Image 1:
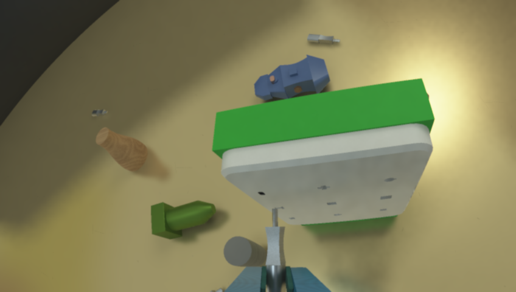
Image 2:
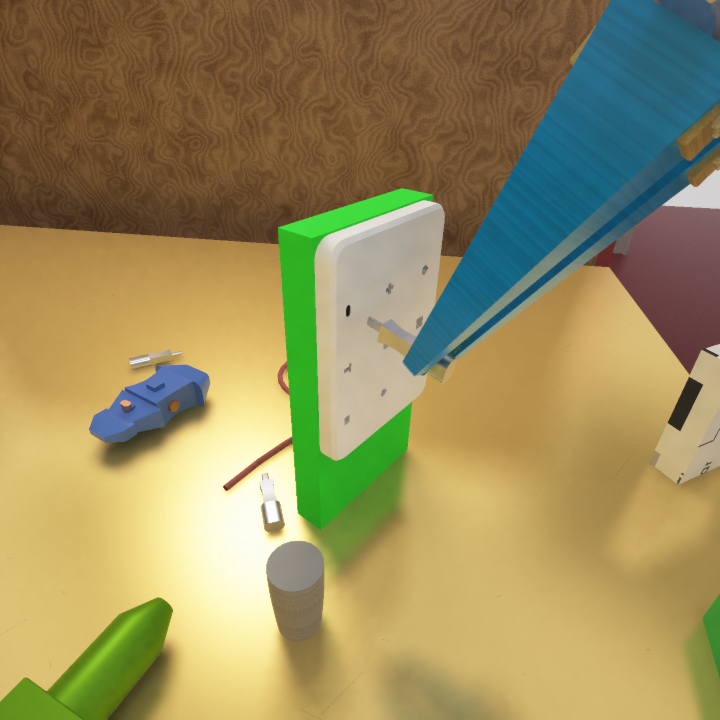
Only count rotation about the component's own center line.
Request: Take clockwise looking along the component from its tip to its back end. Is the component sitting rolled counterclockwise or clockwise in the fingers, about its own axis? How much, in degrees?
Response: clockwise, 20.1°

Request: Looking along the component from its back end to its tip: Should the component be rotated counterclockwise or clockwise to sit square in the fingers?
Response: clockwise

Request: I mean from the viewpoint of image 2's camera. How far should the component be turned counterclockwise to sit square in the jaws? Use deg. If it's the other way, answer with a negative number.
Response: -20.1
